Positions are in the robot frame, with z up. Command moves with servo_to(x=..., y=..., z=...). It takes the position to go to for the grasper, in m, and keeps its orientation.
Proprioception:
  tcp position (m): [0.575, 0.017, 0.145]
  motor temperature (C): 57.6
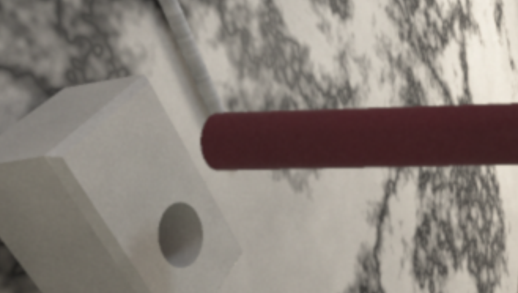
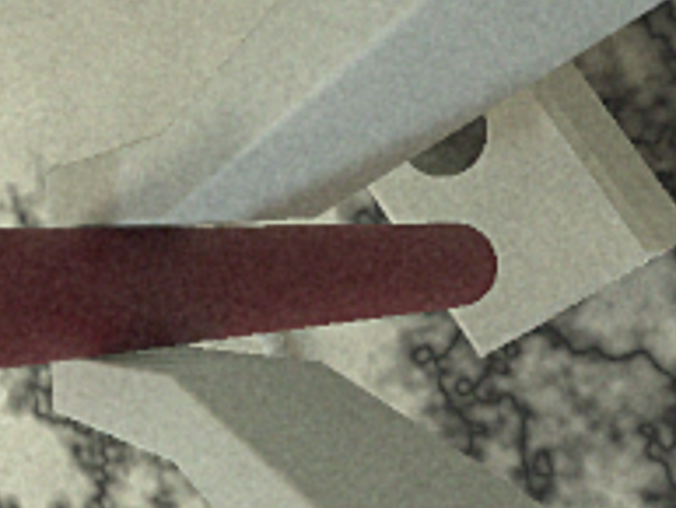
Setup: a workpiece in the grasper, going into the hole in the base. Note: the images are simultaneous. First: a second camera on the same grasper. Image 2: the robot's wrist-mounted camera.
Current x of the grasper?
0.575 m
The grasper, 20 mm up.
servo_to(x=0.575, y=0.017, z=0.165)
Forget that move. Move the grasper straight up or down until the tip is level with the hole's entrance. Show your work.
Now at [0.575, 0.017, 0.145]
Move by [0.000, 0.000, -0.021]
x: 0.575 + 0.000 = 0.575
y: 0.017 + 0.000 = 0.017
z: 0.145 - 0.021 = 0.124
=> servo_to(x=0.575, y=0.017, z=0.124)
